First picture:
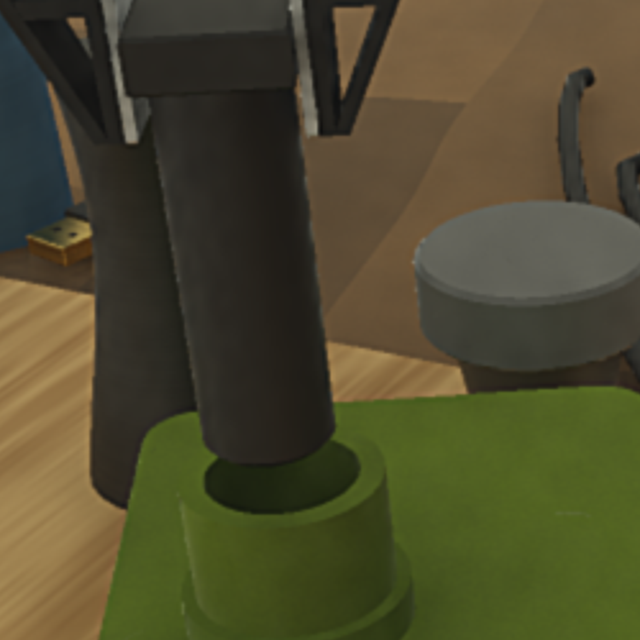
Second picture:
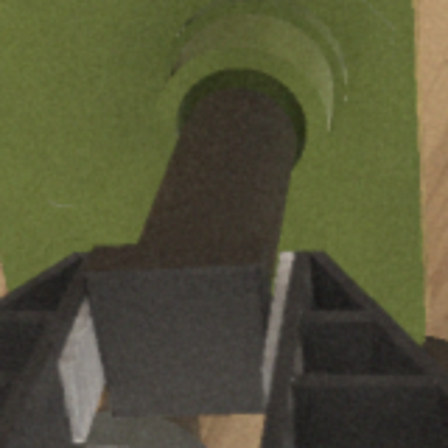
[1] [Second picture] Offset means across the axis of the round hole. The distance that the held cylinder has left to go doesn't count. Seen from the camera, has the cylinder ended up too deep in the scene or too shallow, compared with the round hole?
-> Too shallow
